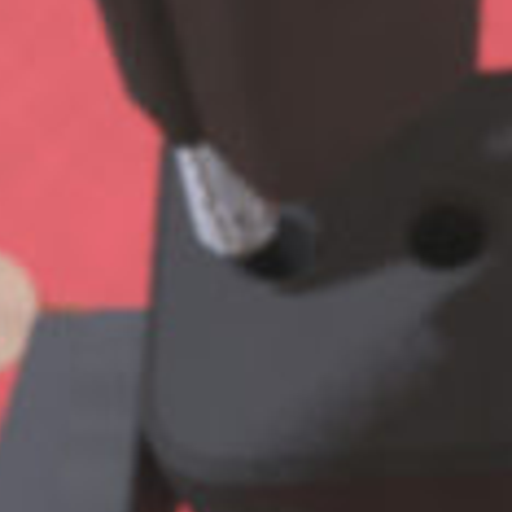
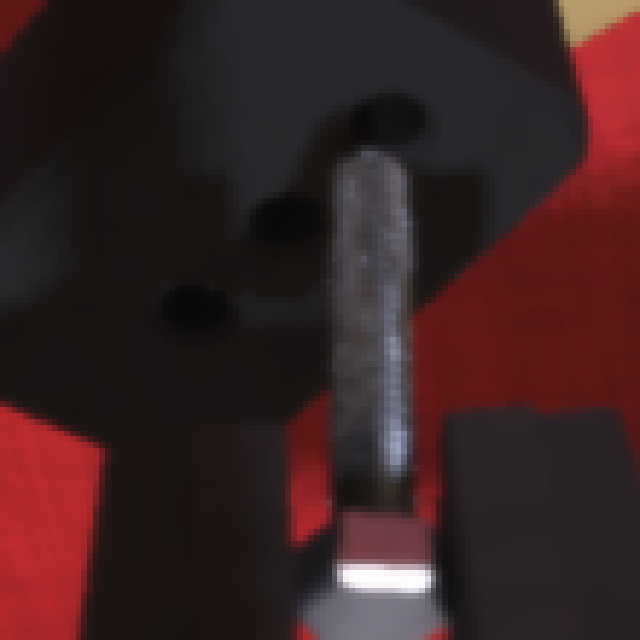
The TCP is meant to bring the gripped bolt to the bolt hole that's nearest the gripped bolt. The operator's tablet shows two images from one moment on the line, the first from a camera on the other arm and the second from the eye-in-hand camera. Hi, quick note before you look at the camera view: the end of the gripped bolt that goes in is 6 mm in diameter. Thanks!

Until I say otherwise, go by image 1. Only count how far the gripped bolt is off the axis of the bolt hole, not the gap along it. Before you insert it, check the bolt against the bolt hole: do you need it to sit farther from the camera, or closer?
Farther
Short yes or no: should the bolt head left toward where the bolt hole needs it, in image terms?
No
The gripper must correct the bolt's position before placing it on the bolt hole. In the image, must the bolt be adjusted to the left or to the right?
To the right
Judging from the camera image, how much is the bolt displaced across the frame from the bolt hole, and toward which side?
2 mm toward the left
